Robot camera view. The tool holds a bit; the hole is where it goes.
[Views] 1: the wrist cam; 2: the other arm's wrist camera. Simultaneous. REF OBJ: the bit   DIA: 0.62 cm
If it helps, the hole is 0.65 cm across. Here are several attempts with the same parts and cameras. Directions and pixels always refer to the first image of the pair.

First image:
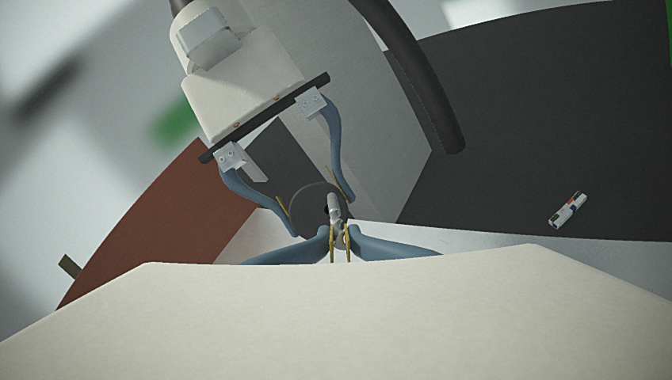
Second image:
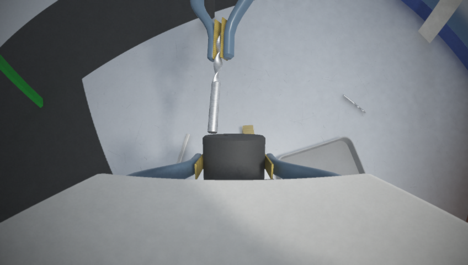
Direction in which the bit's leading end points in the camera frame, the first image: [-0.07, -0.25, 0.97]

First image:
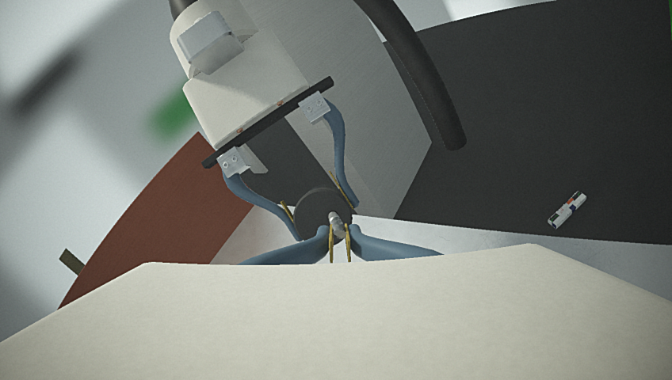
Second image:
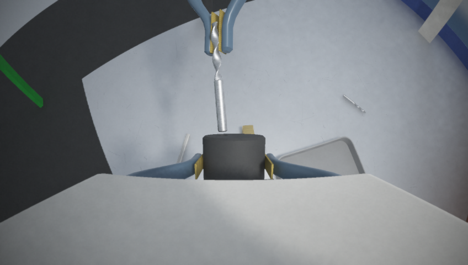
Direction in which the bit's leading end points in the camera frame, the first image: [-0.05, 0.00, 1.00]
